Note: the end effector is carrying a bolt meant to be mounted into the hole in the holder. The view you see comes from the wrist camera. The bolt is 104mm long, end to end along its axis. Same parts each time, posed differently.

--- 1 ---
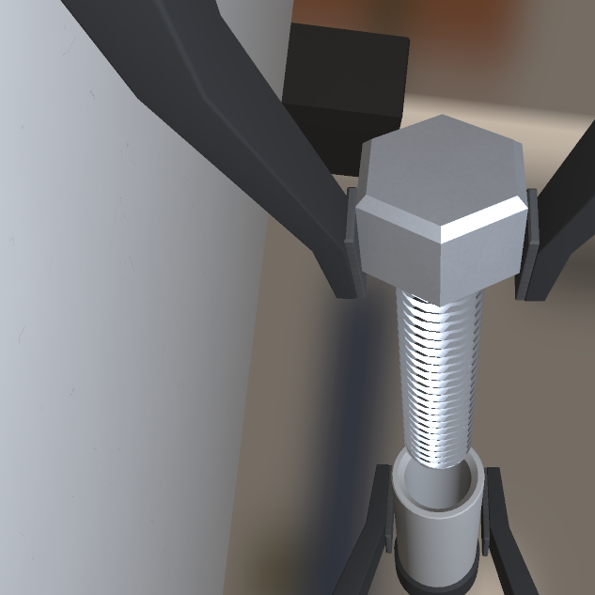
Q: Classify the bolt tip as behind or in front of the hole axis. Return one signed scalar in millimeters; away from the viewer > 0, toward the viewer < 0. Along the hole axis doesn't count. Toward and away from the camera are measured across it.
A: 0.0

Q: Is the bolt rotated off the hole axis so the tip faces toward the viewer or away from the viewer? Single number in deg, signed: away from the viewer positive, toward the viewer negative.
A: 0

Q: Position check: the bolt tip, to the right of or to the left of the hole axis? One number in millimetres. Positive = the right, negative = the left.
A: 0.0

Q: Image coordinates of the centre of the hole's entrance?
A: (437, 473)

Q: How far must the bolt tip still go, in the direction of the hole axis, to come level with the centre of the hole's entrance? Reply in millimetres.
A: 21.6 mm

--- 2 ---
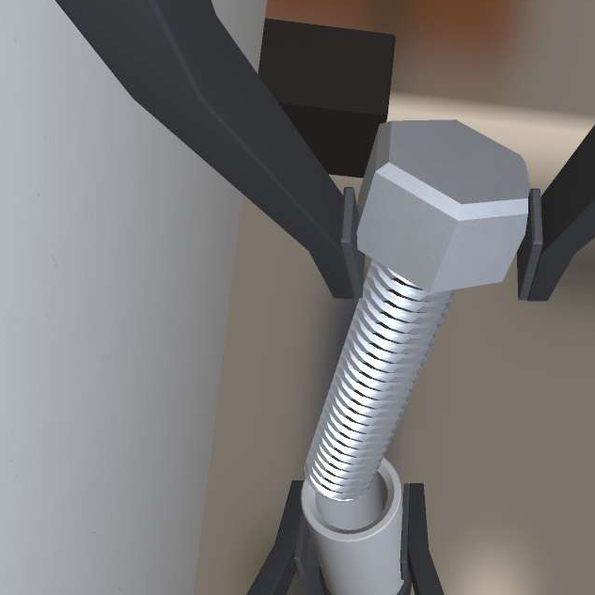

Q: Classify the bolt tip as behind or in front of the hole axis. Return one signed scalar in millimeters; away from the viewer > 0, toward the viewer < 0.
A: 0.7

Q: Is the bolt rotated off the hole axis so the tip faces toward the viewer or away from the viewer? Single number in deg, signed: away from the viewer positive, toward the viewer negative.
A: -5

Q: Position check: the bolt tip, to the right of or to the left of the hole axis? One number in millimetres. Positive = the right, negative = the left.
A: -2.3

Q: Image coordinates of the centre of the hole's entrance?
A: (350, 491)

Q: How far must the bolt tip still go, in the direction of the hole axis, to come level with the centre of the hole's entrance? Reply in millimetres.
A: 11.9 mm
